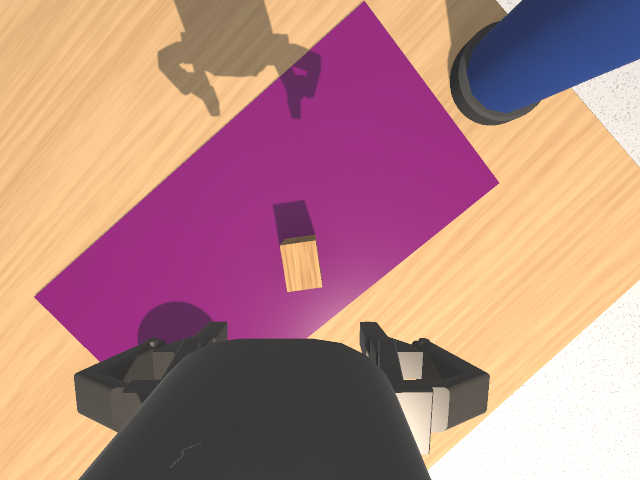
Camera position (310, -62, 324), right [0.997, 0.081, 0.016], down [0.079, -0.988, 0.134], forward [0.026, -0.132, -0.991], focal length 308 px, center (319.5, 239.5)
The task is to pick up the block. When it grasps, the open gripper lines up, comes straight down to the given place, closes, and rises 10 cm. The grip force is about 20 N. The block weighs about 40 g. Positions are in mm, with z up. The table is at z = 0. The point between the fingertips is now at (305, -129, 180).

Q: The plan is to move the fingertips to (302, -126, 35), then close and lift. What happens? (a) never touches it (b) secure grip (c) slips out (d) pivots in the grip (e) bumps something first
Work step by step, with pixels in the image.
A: Open fingertips: (267, 264) and (335, 264)
Their height above the table: 35 mm
Way in: clear.
The fingers overlap it by 11 mm from their tips.
Width at the pads: 34 mm
Once gripped, the pads press on it about 10° from head-on.
Weight: about 40 g
Center of mass: (302, 261), 1 mm horizontally from the middle of where it's gripped
The pads can hold that.
Answer: b

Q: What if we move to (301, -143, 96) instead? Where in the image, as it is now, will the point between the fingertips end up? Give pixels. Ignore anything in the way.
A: (295, 302)

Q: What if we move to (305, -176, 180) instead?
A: (287, 420)
